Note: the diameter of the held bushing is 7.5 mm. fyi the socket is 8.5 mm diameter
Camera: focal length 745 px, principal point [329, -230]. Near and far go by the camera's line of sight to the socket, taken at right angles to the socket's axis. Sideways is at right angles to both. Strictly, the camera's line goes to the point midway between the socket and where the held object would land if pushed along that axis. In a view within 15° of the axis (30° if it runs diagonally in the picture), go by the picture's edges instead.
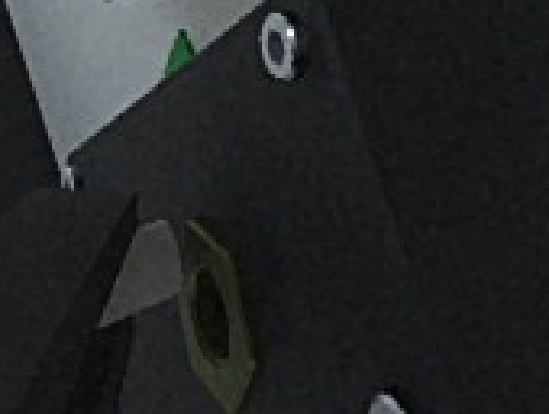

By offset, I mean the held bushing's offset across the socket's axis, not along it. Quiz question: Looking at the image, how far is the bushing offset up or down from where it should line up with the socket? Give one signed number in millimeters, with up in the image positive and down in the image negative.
+6.7 mm
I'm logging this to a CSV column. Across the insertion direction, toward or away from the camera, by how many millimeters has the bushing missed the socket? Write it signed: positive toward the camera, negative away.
-3.4
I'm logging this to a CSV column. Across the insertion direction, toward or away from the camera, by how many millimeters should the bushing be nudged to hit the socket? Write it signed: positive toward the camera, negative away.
3.4
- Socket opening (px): [207, 315]
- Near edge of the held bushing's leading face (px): [178, 250]
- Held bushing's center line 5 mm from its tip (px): [125, 274]
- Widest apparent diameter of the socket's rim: 94 px
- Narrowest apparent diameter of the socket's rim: 31 px
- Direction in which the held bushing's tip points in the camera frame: [0.83, -0.03, 0.55]
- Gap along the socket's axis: 1.4 mm
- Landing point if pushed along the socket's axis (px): [180, 251]
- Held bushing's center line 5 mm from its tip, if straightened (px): [126, 273]
